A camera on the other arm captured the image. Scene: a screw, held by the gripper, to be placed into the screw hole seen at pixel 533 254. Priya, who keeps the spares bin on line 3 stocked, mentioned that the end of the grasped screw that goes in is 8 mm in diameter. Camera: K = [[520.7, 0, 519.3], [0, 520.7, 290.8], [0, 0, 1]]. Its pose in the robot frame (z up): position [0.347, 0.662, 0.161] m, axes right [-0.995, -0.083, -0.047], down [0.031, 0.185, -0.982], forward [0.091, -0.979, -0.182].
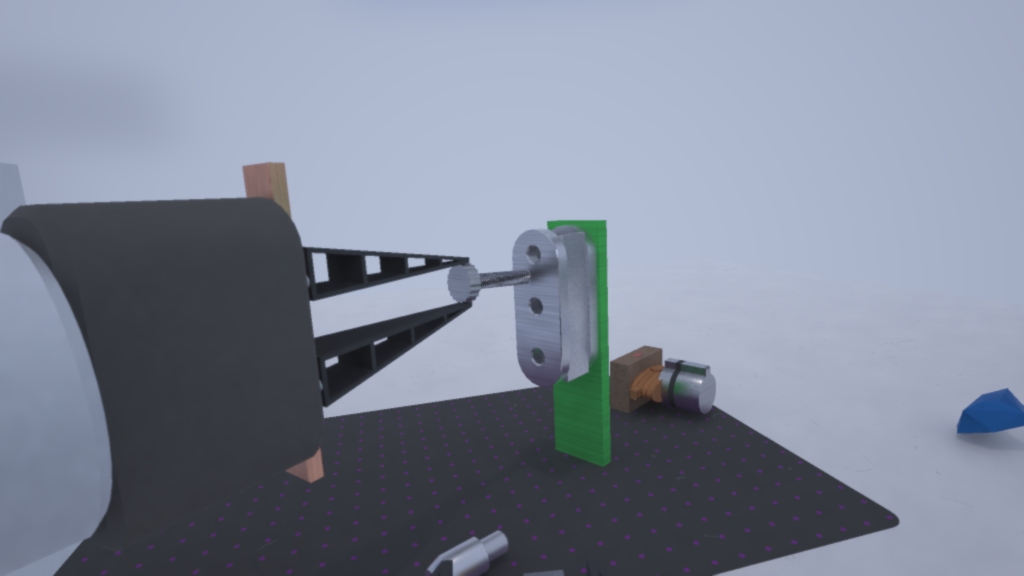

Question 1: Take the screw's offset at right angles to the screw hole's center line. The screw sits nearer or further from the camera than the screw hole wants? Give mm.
Further, 7.3 mm.
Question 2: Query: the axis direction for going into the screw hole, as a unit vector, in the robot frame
[-0.60, -0.80, 0.00]
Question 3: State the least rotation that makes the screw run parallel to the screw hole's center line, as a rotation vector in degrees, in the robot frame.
[-3, 2, 5]
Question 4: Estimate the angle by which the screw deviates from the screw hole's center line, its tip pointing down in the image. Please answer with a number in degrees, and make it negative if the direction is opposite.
5
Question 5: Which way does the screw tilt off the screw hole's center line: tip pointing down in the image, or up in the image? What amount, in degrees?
down, 5°
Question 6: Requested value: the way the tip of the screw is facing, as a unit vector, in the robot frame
[-0.67, -0.74, -0.07]
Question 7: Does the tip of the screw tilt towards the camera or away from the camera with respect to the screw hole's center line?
towards
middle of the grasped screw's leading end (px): [526, 276]
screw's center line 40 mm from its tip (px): [466, 282]
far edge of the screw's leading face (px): [521, 277]
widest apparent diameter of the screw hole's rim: 16 px
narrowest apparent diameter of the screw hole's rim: 12 px
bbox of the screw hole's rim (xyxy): [527, 246, 539, 262]
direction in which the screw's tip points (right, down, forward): [0.73, -0.09, 0.68]
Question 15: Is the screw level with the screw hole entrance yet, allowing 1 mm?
yes
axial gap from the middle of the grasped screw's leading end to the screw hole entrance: 1.0 mm
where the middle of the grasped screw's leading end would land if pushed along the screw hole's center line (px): [527, 276]
